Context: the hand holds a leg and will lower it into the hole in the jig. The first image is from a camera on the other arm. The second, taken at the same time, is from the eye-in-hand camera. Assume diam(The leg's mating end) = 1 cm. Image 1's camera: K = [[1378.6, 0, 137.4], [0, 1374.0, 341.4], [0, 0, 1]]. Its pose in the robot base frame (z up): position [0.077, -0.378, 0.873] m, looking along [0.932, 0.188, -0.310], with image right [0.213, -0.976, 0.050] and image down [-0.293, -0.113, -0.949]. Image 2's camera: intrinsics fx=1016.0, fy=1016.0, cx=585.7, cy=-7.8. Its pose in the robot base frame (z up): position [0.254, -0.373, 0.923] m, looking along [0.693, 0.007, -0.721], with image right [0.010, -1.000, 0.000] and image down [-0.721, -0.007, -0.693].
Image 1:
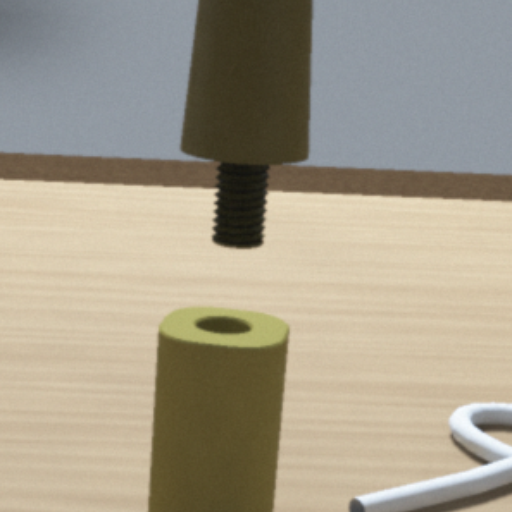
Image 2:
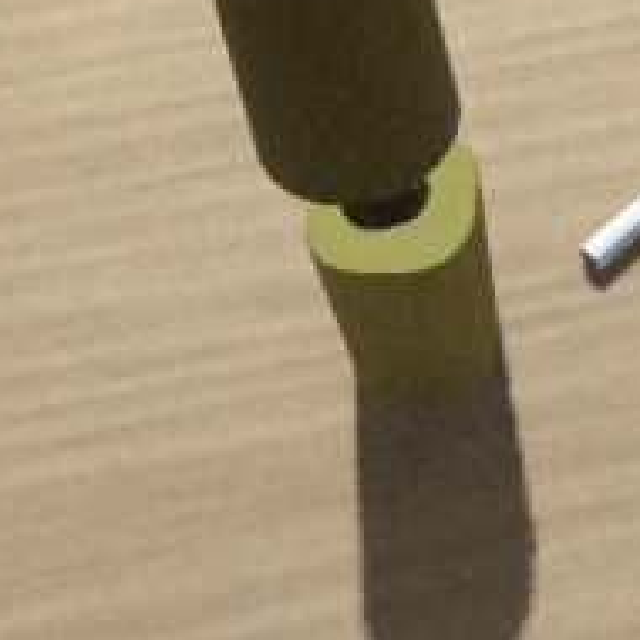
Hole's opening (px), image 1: [223, 324]
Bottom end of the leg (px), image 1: [237, 242]
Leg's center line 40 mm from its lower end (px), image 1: [254, 21]
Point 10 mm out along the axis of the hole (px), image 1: [227, 276]
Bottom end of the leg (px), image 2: [380, 198]
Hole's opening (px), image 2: [391, 193]
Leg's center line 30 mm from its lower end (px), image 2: [338, 42]
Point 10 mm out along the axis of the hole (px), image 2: [382, 155]
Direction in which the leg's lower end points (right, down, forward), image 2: [0.00, 0.69, 0.72]
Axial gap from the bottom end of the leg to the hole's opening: 20.4 mm
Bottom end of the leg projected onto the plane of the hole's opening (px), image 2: [401, 277]
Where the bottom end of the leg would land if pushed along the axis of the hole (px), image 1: [229, 347]
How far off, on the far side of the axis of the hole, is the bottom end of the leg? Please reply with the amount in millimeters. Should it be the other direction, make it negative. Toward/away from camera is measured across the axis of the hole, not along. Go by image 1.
-14.1
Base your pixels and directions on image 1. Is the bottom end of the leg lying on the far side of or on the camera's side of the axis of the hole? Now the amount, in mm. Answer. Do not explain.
Camera's side, 14.1 mm
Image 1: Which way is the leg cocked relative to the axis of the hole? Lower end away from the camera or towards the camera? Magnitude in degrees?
0°
